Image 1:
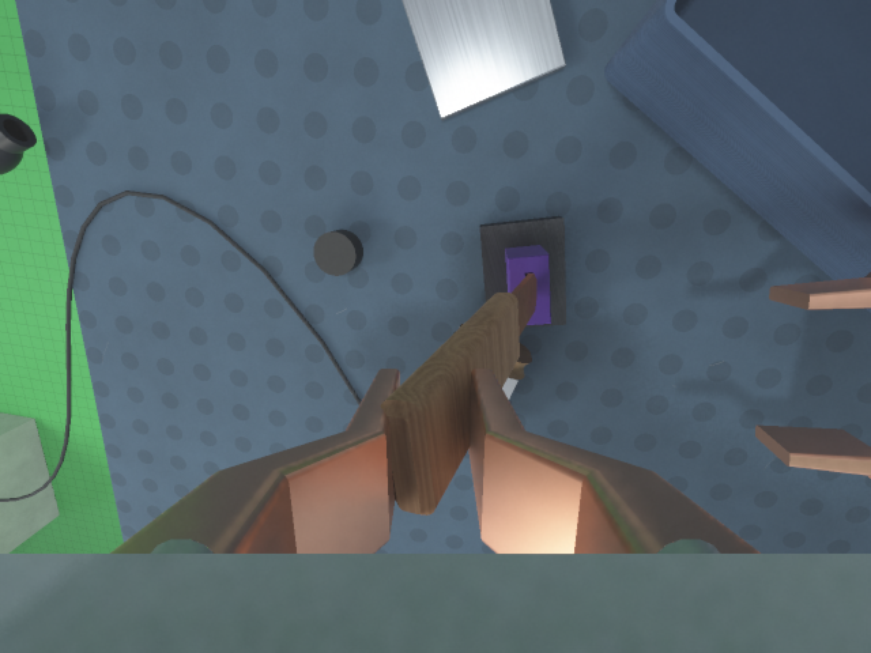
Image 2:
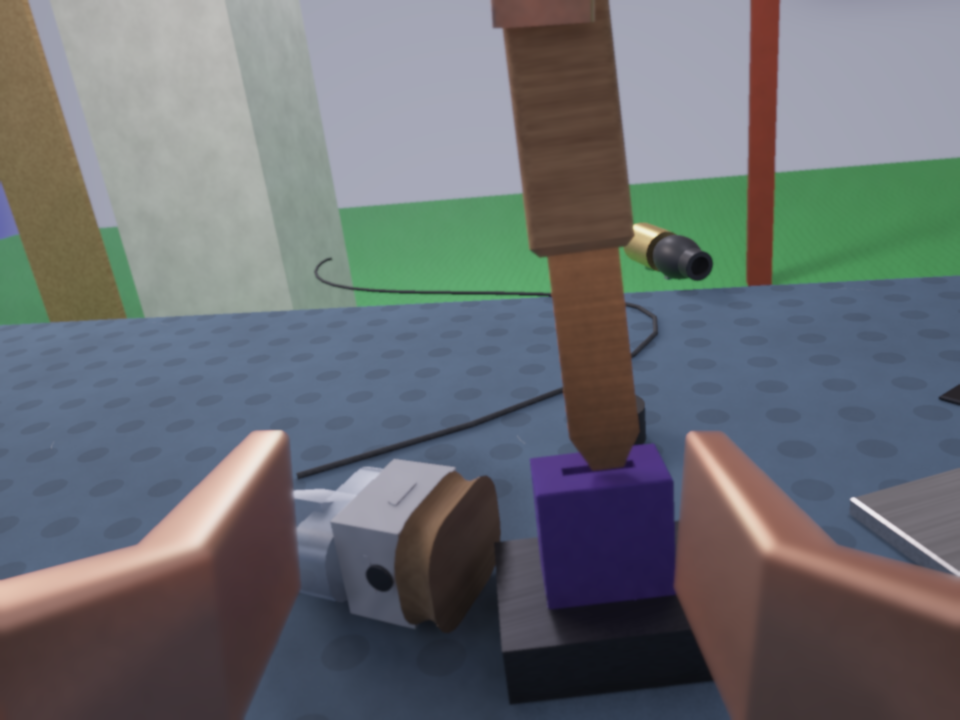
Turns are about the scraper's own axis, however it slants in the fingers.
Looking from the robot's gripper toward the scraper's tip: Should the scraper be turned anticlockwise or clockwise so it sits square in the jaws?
clockwise
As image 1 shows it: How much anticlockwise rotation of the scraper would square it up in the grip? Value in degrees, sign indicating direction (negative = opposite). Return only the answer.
-6
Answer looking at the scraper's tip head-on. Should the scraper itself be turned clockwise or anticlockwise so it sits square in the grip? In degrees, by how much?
6 degrees anticlockwise
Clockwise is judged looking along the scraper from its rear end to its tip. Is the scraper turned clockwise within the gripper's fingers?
no
